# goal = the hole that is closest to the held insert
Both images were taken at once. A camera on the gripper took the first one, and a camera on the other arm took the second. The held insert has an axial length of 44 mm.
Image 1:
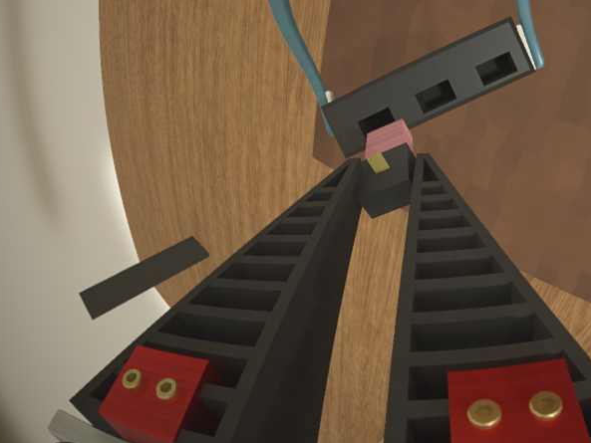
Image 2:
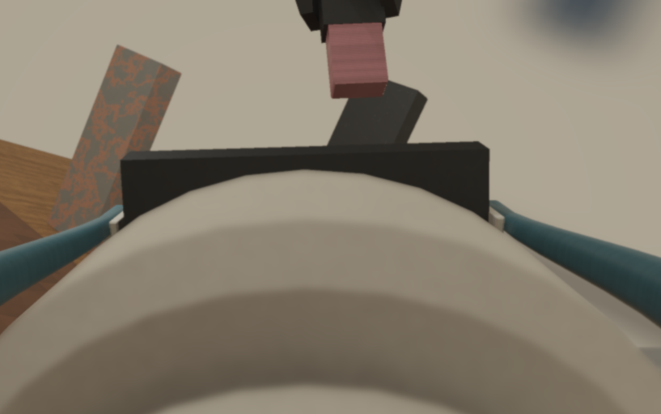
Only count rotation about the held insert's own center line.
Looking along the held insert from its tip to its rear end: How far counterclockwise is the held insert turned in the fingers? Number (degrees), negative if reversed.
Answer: -19
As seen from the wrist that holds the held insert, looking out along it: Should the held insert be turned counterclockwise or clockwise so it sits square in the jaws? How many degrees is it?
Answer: Clockwise, 19°
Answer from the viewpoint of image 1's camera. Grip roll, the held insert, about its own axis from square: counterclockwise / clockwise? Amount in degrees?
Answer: Counterclockwise, 19°
